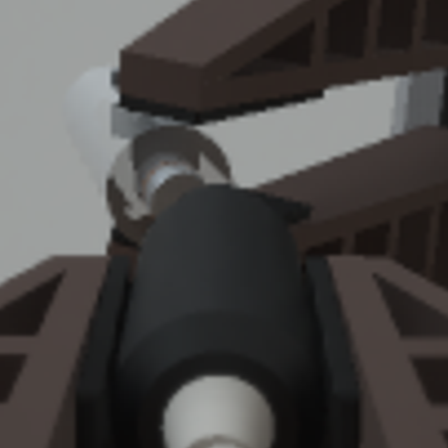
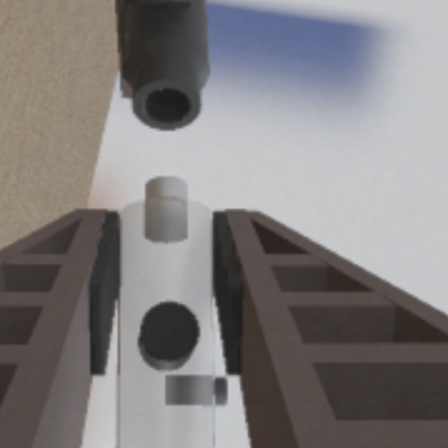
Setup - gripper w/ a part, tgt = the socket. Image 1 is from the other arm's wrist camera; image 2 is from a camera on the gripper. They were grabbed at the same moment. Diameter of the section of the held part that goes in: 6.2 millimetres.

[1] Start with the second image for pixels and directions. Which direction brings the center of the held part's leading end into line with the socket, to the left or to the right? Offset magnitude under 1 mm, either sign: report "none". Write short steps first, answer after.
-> Tip at (166, 184), socket at (166, 106)
Gap along the axis ≈ 12.1 mm
Pushed straight in, it lands at (166, 124)
Its miss has a component of 0.5 px to the left
Scale that way ≈ 6.52 px/mm
Offset = 0.5 / 6.52 = 0.1 mm
So: none
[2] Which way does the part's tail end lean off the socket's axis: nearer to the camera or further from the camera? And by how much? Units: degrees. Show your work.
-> If it were straight, the part would be seen about 50° from end-on
It's seen about 65° from end-on
Its tail end leans 65 - 50 = 15° further from the camera, so its tip points nearer to the camera
So: further, 15 degrees
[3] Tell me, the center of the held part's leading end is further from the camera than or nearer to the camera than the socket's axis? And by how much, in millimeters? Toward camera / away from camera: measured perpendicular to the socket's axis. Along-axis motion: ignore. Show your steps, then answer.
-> The second image: tip at (166, 184), socket at (166, 106)
The first image: tip at (180, 202), socket at (219, 241)
Let g be the gap along the axis, d the offset away from the second image's camera, and s the offset to the right in the second image
s ≈ -0.1 mm
In the second image it looks 11.2 mm out along the axis: 0.7 g + 0.72 d = 11.2
In the first image it looks -3.8 mm across the axis (right is positive): -1.0 d + 0.08 s = -3.8
Solving: g = 12.1 mm, d = 3.8 mm
So: further, 3.8 mm
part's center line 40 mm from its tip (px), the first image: (109, 114)
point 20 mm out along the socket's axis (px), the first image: (219, 184)
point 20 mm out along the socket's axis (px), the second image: (166, 211)
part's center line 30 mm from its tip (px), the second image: (165, 400)
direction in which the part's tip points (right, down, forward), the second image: [0.00, -0.90, 0.43]
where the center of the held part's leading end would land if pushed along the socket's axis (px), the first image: (176, 238)
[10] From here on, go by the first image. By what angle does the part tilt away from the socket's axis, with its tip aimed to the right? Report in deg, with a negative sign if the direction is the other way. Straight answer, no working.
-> +15
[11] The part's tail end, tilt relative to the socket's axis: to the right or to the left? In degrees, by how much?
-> left, 15 degrees
